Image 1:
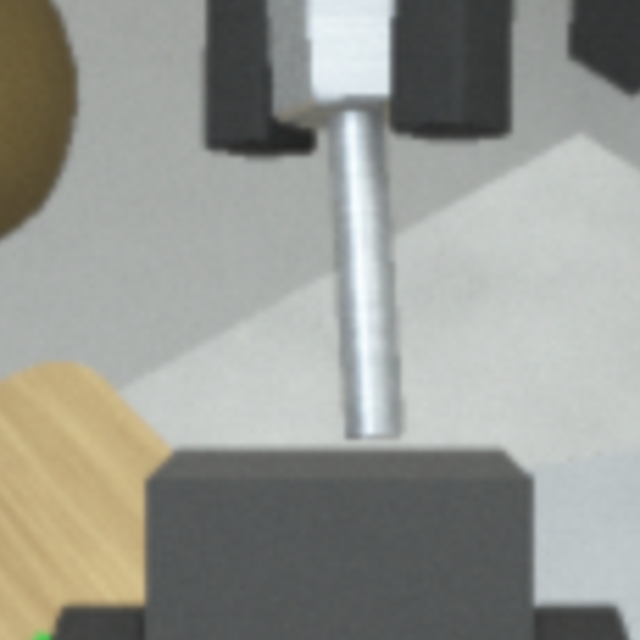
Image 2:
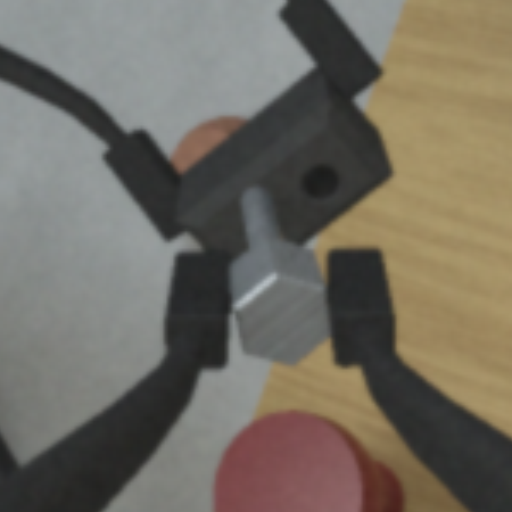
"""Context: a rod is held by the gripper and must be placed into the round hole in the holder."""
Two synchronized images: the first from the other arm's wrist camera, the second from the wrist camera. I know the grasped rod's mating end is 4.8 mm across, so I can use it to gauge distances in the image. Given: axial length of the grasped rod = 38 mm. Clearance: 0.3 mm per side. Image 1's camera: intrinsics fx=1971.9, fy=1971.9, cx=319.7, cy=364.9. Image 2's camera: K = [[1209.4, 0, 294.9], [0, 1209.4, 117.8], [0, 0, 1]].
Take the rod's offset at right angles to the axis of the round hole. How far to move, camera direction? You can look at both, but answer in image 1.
5 mm away from the camera.

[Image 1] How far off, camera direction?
5 mm too close to the camera.

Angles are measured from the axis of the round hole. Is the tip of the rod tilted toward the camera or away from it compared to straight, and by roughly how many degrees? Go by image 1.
Toward the camera, 3°

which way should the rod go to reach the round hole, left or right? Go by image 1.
left

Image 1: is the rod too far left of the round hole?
no

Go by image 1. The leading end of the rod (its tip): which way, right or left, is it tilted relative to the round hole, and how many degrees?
Right, 3°

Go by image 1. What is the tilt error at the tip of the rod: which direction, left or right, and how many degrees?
Right, 3°
